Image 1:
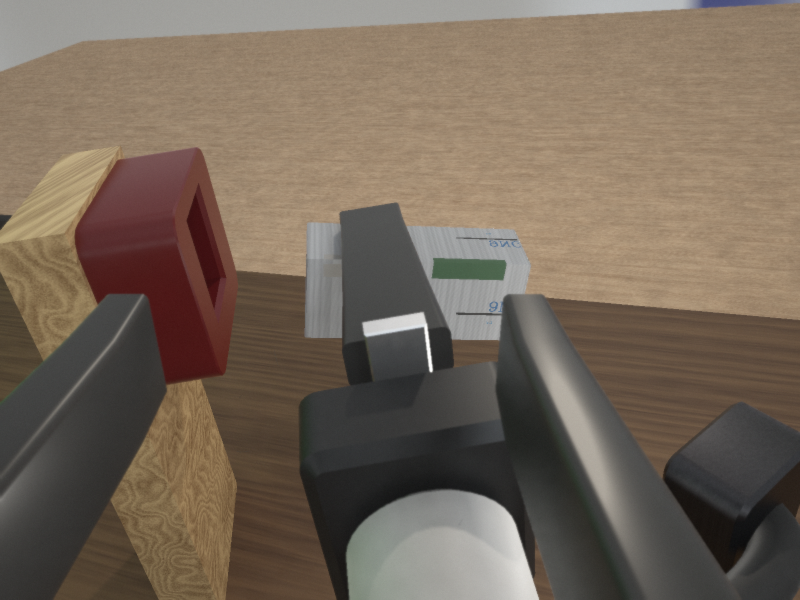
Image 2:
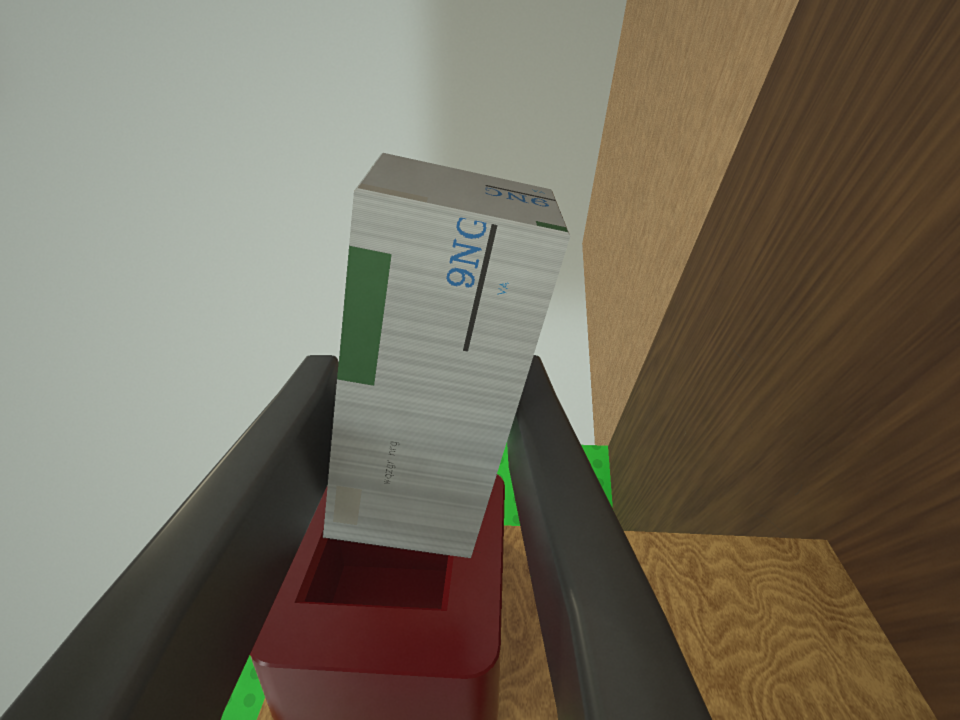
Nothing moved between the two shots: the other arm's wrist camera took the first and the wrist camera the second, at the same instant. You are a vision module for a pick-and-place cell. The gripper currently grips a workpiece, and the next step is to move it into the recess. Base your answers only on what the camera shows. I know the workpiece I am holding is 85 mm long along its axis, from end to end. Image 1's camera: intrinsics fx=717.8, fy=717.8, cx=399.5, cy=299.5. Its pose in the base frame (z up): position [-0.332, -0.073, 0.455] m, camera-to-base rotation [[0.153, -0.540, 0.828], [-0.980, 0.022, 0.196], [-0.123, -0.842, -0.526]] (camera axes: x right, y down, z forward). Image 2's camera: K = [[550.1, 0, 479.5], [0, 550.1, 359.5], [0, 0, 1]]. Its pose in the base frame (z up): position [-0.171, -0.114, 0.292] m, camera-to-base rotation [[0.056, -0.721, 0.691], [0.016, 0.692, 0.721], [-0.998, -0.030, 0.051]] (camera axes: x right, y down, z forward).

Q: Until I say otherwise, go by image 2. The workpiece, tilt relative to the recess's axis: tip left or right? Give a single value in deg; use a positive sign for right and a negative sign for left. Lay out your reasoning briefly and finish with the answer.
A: Tip at [404, 505]
50 mm back along its center line: [435, 347]
If it were straight, that would be at [388, 339]
The difference has a component of 45.0 px right
At about 4.6 px/mm, that's 45.0 / 4.6 = 9.8 mm
Its back end leans asin(9.8 / 50) = 11° that way, so its tip points left
Answer: -11
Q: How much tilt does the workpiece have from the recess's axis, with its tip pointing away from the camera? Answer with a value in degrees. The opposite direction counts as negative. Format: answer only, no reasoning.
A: 4
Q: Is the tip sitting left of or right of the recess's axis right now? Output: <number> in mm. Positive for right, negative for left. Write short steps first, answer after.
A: Tip at [404, 505], recess at [383, 555]
Gap along the axis ≈ 36.9 mm
Pushed straight in, it lands at [413, 595]
Its miss has a component of 25.1 px right
Scale that way ≈ 3.29 px/mm
Offset = 25.1 / 3.29 = 7.6 mm
Answer: 7.6
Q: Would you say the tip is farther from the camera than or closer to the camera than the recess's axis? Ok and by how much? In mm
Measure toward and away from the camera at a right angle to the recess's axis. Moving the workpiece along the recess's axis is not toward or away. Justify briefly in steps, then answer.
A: Image 2: tip at [404, 505], recess at [383, 555]
Image 1: tip at [305, 279], recess at [208, 252]
Let g be the gap along the axis, d the offset away from image 2's camera, and s the offset to the right in image 2
s ≈ 7.6 mm
In image 2 it looks 11.3 mm out along the axis: 0.65 g + 0.76 d - 0.02 s = 11.3
In image 1 it looks 34.5 mm out along the axis: 0.98 g + 0.16 d + 0.14 s = 34.5
Solving: g = 36.8 mm, d = -16.4 mm
Answer: 16.4 mm closer
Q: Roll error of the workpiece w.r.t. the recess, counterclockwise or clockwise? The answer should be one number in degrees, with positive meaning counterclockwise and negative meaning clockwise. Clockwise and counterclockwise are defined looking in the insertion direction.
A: 3
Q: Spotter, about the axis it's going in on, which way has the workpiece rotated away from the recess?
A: Counterclockwise
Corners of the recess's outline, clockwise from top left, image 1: [199, 188], [225, 276], [217, 317], [188, 223]
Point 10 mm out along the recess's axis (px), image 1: [233, 248]
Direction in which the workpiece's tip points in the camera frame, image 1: [-0.99, -0.02, -0.13]
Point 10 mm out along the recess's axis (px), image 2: [380, 533]
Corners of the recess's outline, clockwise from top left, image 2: [334, 514], [452, 519], [441, 604], [303, 597]
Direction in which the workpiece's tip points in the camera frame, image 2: [-0.21, 0.83, 0.52]
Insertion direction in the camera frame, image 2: [0.00, 0.86, 0.51]
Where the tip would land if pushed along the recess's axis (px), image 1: [212, 295]
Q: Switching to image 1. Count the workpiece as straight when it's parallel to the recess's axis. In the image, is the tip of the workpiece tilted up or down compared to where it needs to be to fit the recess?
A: up
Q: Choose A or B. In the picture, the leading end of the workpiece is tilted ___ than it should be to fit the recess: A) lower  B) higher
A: B
